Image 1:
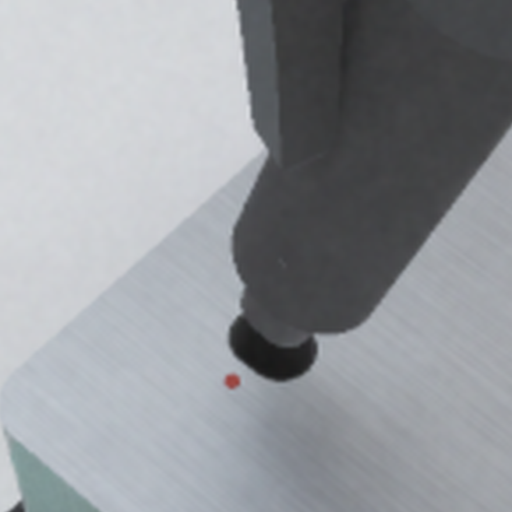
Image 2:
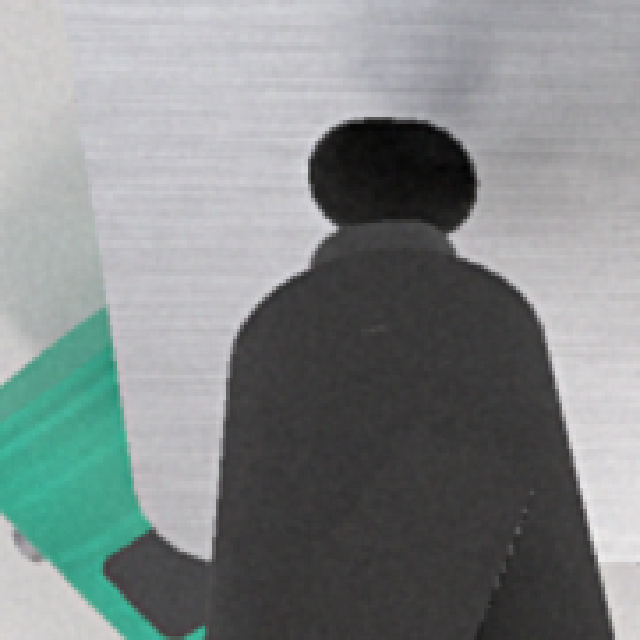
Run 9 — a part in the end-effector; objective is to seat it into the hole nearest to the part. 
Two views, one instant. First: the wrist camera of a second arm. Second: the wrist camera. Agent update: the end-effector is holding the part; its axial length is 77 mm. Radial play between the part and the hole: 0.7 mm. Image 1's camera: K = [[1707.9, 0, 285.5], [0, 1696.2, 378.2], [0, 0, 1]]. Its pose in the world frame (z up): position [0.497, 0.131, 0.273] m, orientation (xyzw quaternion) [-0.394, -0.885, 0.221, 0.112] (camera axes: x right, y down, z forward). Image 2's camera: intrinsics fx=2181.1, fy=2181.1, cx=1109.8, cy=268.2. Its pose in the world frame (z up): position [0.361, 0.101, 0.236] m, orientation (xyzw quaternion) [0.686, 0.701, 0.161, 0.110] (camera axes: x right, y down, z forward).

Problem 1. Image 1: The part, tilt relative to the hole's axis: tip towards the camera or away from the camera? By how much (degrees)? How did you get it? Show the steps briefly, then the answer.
Tip at x=276, y=313
50 mm back along its center line: x=391, y=122
If it were straight, that would be at x=287, y=38
The difference has a component of 68.9 px towards the camera
At about 8.52 px/mm, that's 68.9 / 8.52 = 8.1 mm
Its back end leans asin(8.1 / 50) = 9° that way, so its tip points away from the camera
So: 9° away
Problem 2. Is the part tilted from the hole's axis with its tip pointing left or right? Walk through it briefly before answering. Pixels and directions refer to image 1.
Tip at x=276, y=313
50 mm back along its center line: x=391, y=122
If it were straight, that would be at x=287, y=38
The difference has a component of 105.9 px right
At about 10.84 px/mm, that's 105.9 / 10.84 = 9.8 mm
Its back end leans asin(9.8 / 50) = 11° that way, so its tip points left
So: Left
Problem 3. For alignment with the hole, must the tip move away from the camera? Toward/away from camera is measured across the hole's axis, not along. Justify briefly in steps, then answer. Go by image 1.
Image 1: tip at x=276, y=313, hole at x=272, y=343
Image 2: tip at x=384, y=269, hole at x=393, y=180
Let g be the gap along the axis, d the offset away from image 1's camera, and s the offset to the right in image 1
s ≈ 0.4 mm
In image 1 it looks 3.6 mm out along the axis: 0.5 g + 0.87 d = 3.6
In image 2 it looks 2.8 mm across the axis (right is positive): -0.97 d + 0.24 s = 2.8
Solving: g = 12.1 mm, d = -2.8 mm
So: Yes
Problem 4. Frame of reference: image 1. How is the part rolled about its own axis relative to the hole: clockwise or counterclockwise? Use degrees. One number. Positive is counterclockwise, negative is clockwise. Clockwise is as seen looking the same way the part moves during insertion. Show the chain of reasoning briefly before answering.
Across its tip, its midline runs from x=249, y=287 to x=304, y=338
Matched to the hole, that would run from x=249, y=287 to x=304, y=339
So it's rolled about 1° counterclockwise
So: 1
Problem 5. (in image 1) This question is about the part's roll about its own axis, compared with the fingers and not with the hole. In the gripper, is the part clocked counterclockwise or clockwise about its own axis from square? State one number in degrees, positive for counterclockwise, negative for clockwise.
21
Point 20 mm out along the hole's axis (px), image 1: x=275, y=257
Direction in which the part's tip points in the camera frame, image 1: [-0.21, 0.32, 0.92]
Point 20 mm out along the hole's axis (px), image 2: x=317, y=288
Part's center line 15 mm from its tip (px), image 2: x=391, y=360
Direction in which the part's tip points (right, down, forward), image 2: [-0.32, -0.37, 0.88]
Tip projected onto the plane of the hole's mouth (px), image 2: x=425, y=205
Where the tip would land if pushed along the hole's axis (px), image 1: x=275, y=362
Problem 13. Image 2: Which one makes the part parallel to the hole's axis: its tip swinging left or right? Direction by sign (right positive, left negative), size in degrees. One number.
15
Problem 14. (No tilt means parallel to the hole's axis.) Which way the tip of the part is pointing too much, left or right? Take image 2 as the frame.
It points too much to the left.
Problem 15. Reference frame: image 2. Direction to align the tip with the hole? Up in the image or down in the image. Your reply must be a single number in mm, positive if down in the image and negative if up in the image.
-2.0
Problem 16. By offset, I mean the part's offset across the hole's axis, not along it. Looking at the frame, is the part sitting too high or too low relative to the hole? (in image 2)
Too low
